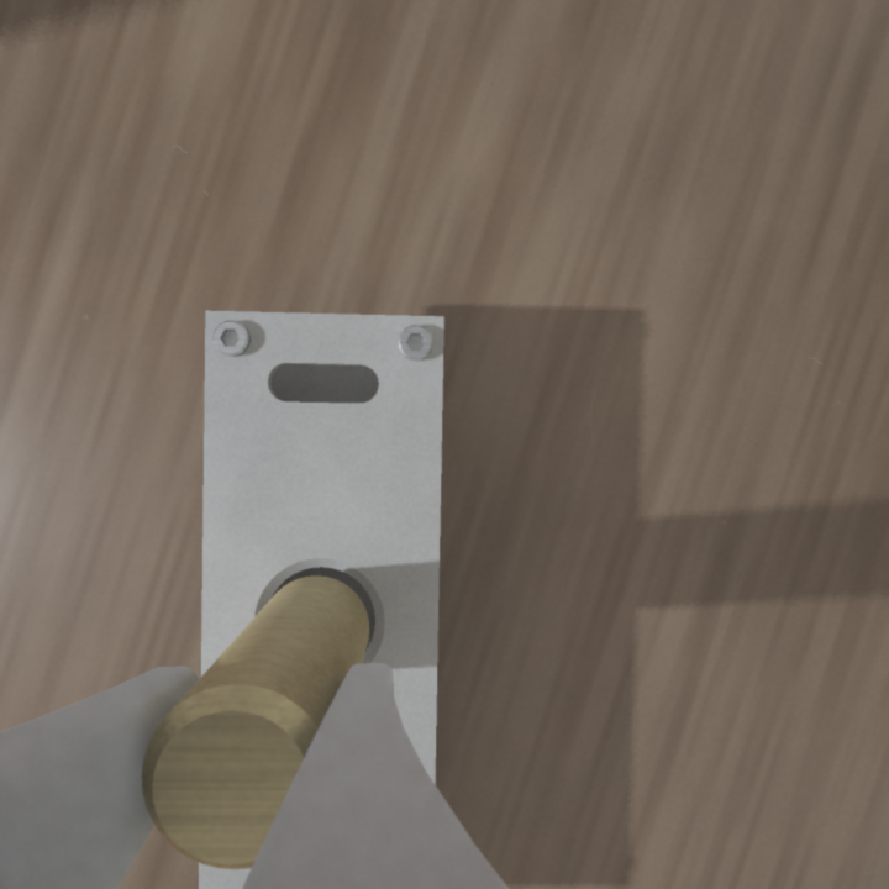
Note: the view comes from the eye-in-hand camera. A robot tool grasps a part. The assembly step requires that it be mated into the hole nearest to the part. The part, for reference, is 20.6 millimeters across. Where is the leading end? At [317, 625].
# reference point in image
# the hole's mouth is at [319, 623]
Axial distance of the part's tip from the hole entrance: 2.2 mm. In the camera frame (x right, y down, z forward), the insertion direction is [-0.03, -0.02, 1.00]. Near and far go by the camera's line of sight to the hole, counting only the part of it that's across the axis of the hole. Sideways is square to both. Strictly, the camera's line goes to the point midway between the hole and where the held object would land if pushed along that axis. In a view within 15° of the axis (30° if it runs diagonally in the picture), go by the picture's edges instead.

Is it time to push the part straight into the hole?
Yes. It's lined up and straight, so push it straight in.
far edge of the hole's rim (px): [292, 671]
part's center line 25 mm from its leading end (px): [290, 676]
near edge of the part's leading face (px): [338, 588]
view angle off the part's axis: 20°
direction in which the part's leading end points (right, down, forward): [-0.04, -0.02, 1.00]
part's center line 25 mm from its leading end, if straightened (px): [288, 677]
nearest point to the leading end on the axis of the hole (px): [317, 626]
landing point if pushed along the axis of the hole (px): [319, 622]
